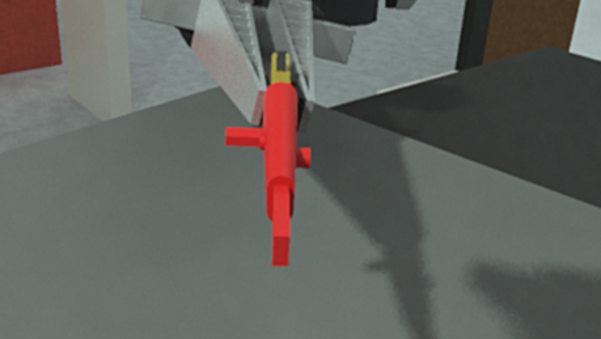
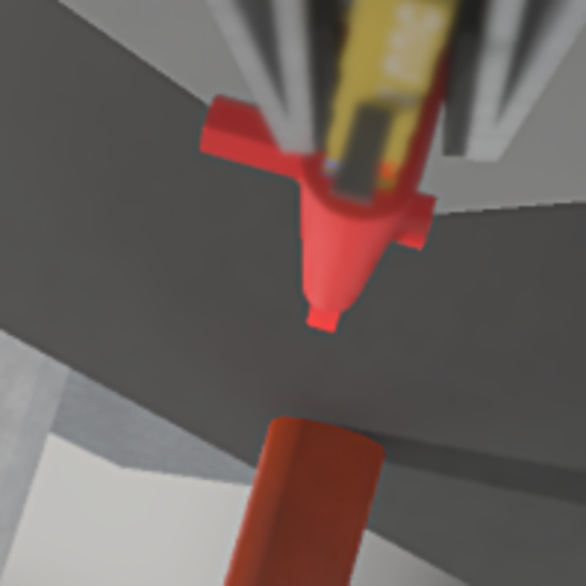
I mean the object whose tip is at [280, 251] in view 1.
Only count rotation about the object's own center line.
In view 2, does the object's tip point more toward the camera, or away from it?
away
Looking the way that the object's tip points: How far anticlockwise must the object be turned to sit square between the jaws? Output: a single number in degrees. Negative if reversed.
13
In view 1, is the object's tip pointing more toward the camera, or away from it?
toward
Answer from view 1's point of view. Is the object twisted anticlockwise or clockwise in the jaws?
anticlockwise
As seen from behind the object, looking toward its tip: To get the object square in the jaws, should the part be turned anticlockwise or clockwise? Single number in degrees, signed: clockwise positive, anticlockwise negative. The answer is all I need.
-13
